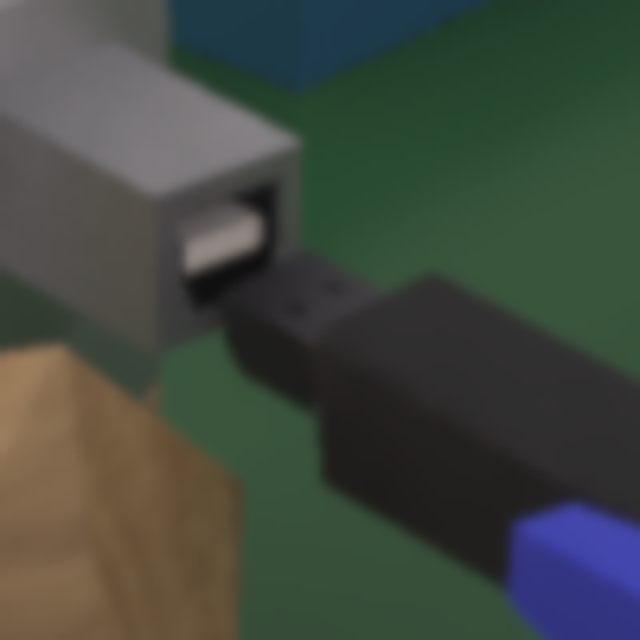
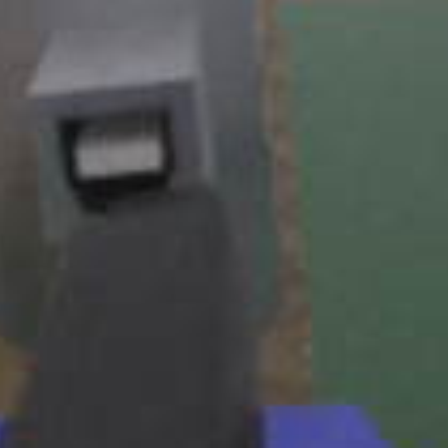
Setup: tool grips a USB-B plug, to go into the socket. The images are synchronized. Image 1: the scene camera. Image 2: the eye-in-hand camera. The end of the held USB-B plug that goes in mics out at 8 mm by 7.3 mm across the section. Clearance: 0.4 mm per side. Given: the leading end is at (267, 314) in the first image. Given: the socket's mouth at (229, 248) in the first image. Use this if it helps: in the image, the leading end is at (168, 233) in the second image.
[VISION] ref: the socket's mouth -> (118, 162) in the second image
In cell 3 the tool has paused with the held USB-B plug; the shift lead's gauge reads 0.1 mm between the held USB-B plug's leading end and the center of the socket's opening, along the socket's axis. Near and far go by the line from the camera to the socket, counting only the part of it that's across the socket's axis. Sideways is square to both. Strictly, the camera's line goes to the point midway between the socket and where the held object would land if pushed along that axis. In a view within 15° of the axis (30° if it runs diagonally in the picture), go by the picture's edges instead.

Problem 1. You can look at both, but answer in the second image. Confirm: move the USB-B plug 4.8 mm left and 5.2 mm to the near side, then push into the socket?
No. Roll the USB-B plug 5.6 degrees clockwise, as seen from its rear end. Then make that move, and push it straight in.
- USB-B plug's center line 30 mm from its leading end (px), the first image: (550, 472)
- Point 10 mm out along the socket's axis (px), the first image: (321, 298)
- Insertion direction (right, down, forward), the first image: [-0.72, -0.26, 0.64]
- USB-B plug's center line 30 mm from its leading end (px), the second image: (149, 401)
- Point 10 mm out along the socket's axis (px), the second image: (109, 204)
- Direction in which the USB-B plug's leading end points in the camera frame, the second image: [-0.07, -0.15, 0.99]
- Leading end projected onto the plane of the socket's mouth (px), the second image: (168, 233)
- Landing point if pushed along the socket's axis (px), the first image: (265, 313)
